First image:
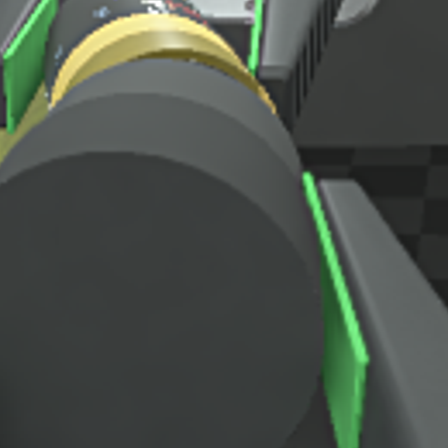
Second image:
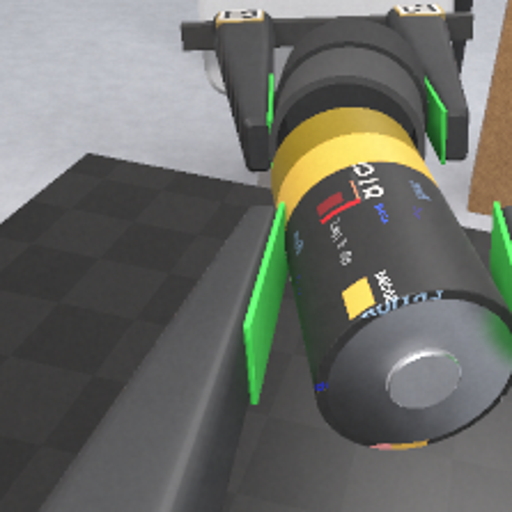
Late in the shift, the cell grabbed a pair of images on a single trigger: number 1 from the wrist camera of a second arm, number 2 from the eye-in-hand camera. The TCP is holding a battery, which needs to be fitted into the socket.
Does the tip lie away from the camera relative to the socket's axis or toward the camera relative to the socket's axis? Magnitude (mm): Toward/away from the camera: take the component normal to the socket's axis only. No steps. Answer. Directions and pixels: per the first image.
0.1 mm toward

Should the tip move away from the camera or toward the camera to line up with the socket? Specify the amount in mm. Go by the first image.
0.1 mm away

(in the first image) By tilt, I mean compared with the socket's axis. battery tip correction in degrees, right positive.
-13

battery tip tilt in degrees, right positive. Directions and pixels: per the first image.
13

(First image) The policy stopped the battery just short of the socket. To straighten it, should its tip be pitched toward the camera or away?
Its tip should be pitched away from the camera.

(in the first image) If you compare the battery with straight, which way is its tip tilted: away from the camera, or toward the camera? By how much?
Toward the camera, 5 degrees
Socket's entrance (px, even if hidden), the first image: x=162, y=193
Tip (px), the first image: x=172, y=160
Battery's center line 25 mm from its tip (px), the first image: x=150, y=110
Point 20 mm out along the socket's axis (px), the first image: x=177, y=141
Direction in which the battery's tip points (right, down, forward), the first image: [0.12, 0.28, -0.95]
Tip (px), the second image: x=344, y=173
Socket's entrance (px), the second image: x=347, y=148
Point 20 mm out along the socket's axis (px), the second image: x=342, y=191
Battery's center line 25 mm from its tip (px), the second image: x=369, y=238
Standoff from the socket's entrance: 12.0 mm
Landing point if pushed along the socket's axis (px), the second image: x=347, y=148
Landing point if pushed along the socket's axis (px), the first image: x=162, y=193
